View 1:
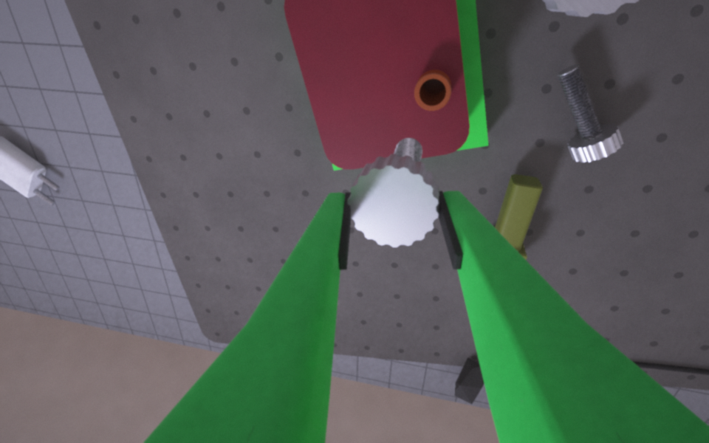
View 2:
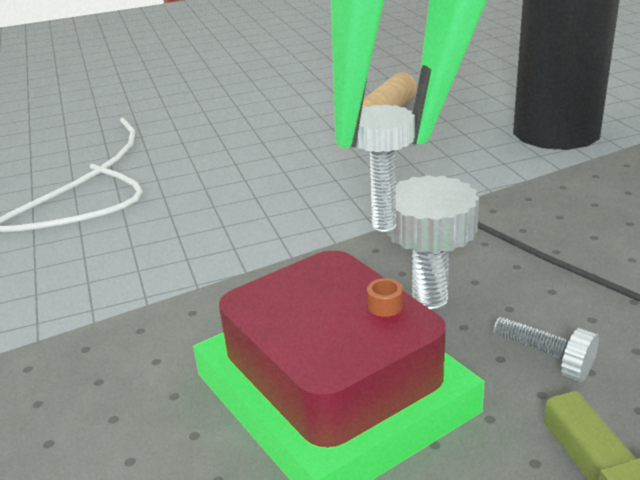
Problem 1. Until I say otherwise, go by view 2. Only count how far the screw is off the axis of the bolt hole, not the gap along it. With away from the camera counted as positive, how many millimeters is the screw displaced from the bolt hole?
-14 mm
